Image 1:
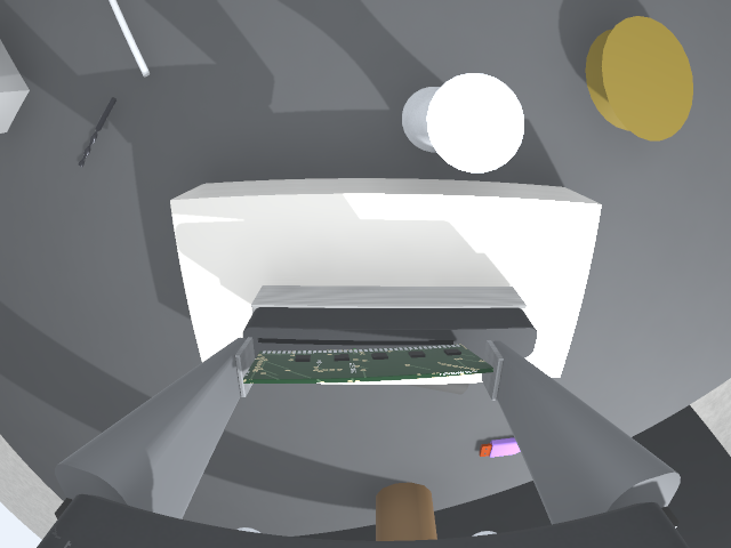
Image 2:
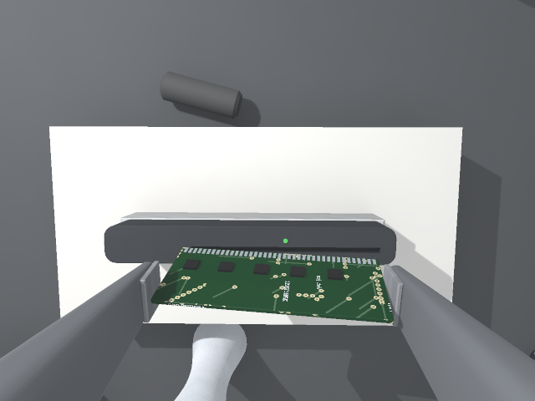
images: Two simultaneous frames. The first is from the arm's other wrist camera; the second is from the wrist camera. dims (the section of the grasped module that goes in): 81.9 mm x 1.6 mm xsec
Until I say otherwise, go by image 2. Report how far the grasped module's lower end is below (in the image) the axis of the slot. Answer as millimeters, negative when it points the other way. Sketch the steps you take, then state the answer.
Leading end at (277, 254), slot at (285, 249)
Gap along the axis ≈ 6.4 mm
Pushed straight in, it lands at (277, 250)
Its miss has a component of 0.9 px toward the bottom of the picture
Scale that way ≈ 2.24 px/mm
Offset = 0.9 / 2.24 = 0.4 mm
Final answer: +0.4
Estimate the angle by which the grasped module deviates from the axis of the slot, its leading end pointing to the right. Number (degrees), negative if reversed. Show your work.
Leading end at (277, 254)
30 mm back along its center line: (268, 303)
If it were straight, that would be at (278, 277)
The difference has a component of 10.4 px to the left
At about 2.95 px/mm, that's 10.4 / 2.95 = 3.5 mm
Its tail end leans asin(3.5 / 30) = 7° that way, so its leading end points to the right
Final answer: +7
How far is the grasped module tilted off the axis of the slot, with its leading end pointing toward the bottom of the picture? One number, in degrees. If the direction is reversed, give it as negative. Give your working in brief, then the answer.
Leading end at (277, 254)
30 mm back along its center line: (268, 303)
If it were straight, that would be at (278, 277)
The difference has a component of 28.4 px toward the bottom of the picture
At about 2.85 px/mm, that's 28.4 / 2.85 = 10.0 mm
Its tail end leans asin(10.0 / 30) = 19° that way, so its leading end points toward the top of the picture
Final answer: -19
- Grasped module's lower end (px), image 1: (362, 350)
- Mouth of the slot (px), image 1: (354, 342)
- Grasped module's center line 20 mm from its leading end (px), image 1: (368, 365)
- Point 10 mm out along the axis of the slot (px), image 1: (353, 356)
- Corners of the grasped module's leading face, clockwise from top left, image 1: (264, 350), (456, 344), (456, 348), (265, 354)
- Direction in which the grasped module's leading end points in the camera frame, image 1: [-0.10, -0.07, 0.99]
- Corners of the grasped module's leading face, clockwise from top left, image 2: (187, 247), (373, 258), (373, 262), (187, 250)
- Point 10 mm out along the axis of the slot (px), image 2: (286, 255)
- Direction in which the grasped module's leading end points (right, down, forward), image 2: [0.13, -0.43, 0.89]
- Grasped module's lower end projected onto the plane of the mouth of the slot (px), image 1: (363, 342)
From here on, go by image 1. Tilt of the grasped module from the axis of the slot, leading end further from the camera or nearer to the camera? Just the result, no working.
Further
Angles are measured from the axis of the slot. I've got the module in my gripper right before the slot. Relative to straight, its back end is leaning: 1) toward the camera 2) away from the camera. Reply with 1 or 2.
1
